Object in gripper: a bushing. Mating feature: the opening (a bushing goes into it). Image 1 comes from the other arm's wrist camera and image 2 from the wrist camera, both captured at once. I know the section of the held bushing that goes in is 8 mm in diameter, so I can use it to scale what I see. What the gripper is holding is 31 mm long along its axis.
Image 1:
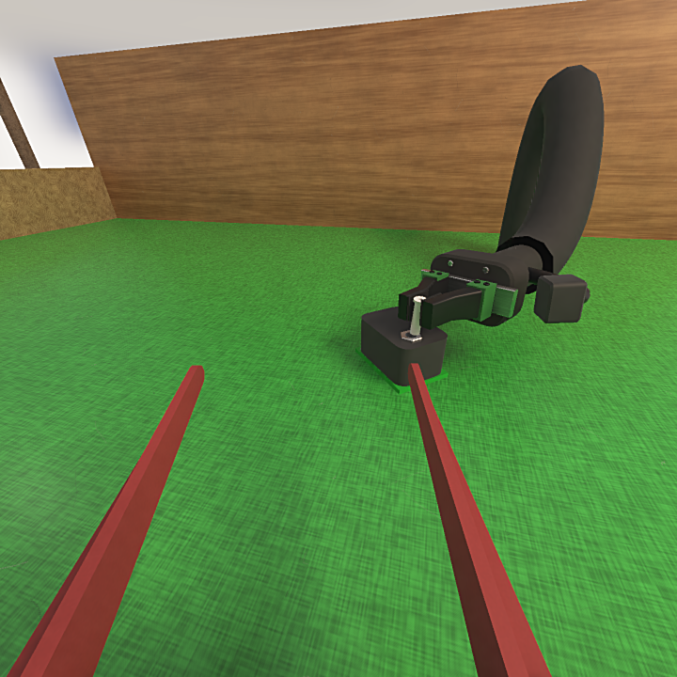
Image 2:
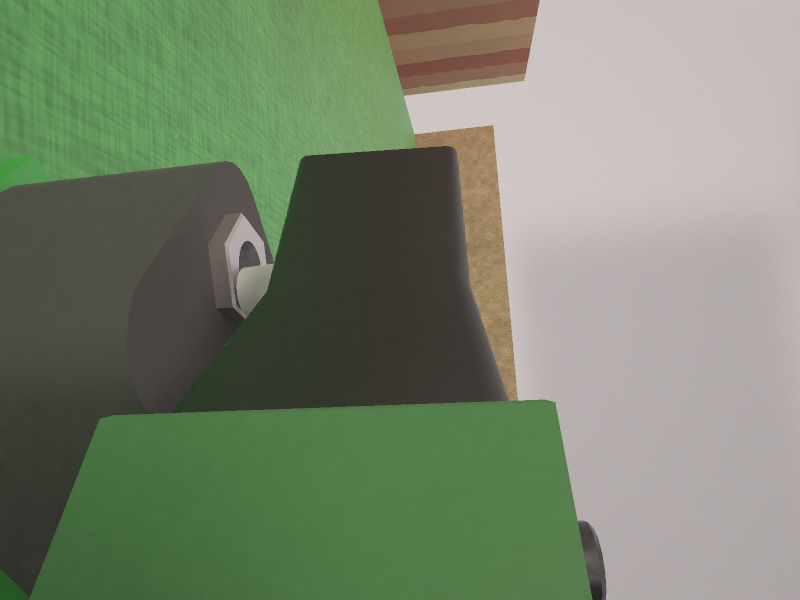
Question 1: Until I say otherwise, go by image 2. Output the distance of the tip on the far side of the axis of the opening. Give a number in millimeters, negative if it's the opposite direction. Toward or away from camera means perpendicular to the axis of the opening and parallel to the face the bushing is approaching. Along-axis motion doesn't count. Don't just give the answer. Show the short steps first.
Image 2: tip at [248, 293], opening at [251, 271]
Image 1: tip at [414, 332], opening at [411, 335]
Let g be the gap along the axis, d the offset away from image 2's camera, and s the offset downward in image 2
s ≈ 3.4 mm
In image 2 it looks -0.7 mm out along the axis: 0.94 g + 0.35 d - 0.01 s = -0.7
In image 1 it looks 2.7 mm across the axis (right is positive): -0.99 d - 0.12 s = 2.7
Solving: g = 0.5 mm, d = -3.1 mm
Answer: -3.1
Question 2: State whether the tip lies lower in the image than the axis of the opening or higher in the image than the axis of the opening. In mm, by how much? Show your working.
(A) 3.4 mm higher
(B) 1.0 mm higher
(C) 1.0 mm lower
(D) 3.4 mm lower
Tip at [248, 293], opening at [251, 271]
Gap along the axis ≈ 0.4 mm
Pushed straight in, it lands at [245, 293]
Its miss has a component of 21.7 px toward the bottom of the picture
Scale that way ≈ 6.37 px/mm
Offset = 21.7 / 6.37 = 3.4 mm
Answer: D
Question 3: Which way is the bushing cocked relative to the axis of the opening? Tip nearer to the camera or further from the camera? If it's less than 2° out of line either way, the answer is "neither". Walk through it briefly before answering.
Tip at [248, 293]
10 mm back along its center line: [310, 285]
If it were straight, that would be at [311, 287]
The difference has a component of 0.8 px nearer to the camera
At about 1.75 px/mm, that's 0.8 / 1.75 = 0.5 mm
Its tail end leans asin(0.5 / 10) = 3° that way, so its tip points further from the camera
Answer: further
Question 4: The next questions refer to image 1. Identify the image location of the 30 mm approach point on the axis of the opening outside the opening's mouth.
[414, 301]
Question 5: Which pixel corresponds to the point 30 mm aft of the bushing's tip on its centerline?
[420, 300]
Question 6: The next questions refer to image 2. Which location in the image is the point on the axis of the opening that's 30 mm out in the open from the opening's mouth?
[438, 253]
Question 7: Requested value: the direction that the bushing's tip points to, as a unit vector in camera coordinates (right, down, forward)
[-0.98, 0.12, 0.17]
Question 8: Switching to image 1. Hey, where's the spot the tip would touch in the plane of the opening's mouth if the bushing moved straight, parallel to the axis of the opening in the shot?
[414, 333]
